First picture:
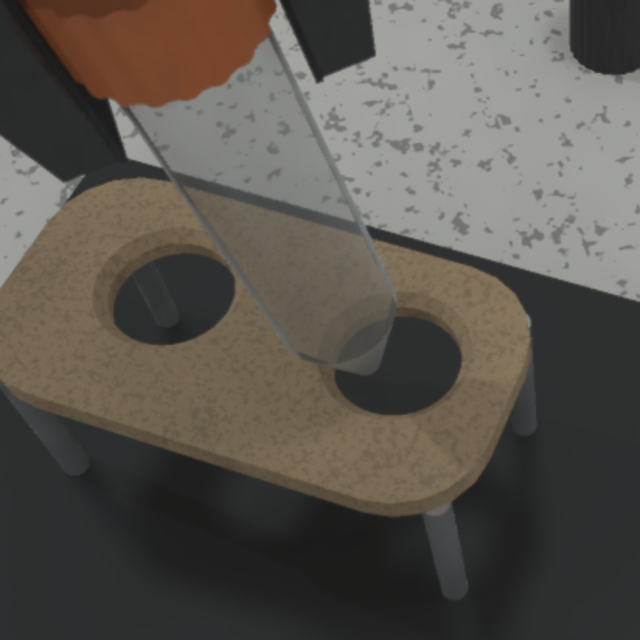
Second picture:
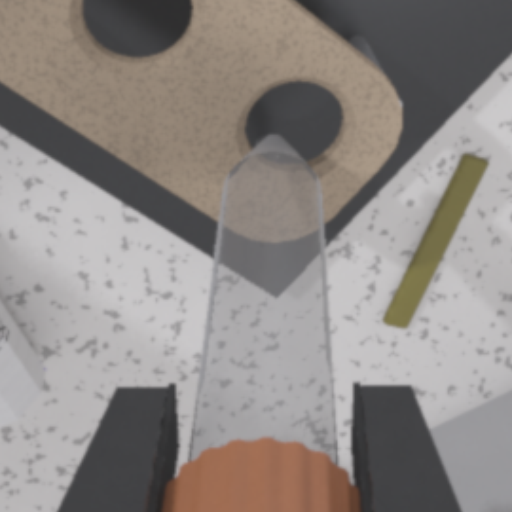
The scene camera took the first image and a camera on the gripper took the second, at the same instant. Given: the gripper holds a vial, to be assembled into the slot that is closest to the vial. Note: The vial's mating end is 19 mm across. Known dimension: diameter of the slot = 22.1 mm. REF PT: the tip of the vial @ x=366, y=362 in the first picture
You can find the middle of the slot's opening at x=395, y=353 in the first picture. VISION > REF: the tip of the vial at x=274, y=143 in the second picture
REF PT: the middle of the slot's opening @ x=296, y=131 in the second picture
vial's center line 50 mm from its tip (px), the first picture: x=259, y=177
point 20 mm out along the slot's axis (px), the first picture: x=378, y=280
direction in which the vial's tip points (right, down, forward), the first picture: [0.11, 0.40, 0.91]
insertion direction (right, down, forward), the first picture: [0.00, 0.48, 0.88]
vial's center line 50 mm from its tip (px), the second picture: x=267, y=328
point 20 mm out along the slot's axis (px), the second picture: x=312, y=184
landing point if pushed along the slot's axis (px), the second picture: x=272, y=138
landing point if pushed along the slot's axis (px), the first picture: x=368, y=369

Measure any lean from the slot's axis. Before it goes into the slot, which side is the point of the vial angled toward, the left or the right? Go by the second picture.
It's angled toward the right.

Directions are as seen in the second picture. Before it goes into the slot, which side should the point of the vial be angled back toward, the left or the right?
It should be angled back toward the left.

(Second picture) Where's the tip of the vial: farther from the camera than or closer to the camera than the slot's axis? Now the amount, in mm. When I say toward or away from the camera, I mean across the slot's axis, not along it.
farther, 0.1 mm

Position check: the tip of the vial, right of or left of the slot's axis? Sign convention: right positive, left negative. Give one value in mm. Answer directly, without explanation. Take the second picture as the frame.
-5.4

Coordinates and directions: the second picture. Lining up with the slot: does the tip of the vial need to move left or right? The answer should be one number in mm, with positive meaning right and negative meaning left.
+5.4

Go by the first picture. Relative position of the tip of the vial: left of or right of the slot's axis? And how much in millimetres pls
left, 5.0 mm

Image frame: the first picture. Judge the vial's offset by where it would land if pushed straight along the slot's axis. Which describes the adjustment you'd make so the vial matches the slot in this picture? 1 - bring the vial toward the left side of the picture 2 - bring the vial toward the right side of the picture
2

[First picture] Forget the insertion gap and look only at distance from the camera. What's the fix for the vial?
Move it away from the camera.

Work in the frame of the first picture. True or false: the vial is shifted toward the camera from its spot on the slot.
True
